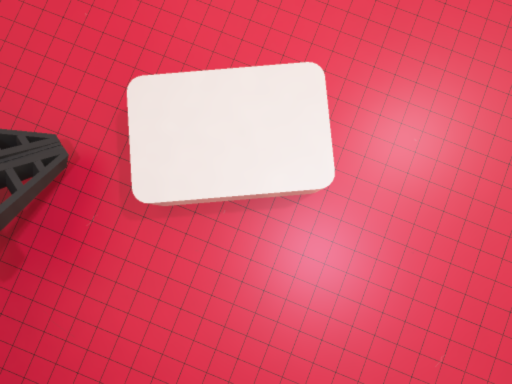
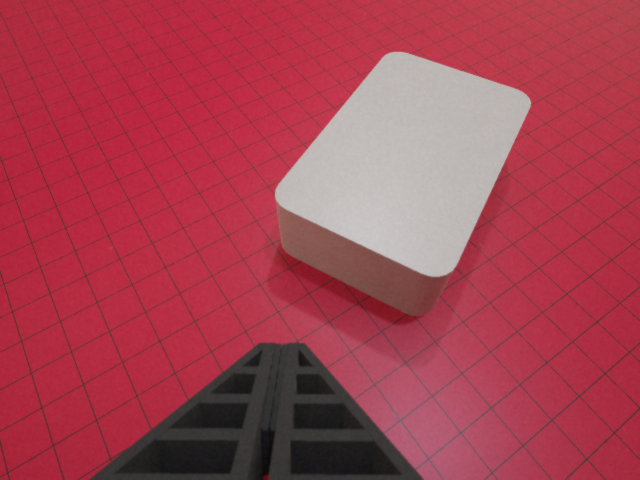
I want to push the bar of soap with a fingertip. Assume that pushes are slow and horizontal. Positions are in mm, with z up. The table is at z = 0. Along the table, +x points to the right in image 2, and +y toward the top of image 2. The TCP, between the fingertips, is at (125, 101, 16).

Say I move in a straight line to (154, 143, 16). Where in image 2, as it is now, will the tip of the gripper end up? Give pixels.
(378, 235)

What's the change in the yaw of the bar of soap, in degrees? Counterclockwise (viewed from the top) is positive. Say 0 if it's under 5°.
0

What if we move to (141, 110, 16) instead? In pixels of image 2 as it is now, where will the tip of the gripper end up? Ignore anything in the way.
(340, 331)

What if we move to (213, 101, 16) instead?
(602, 362)
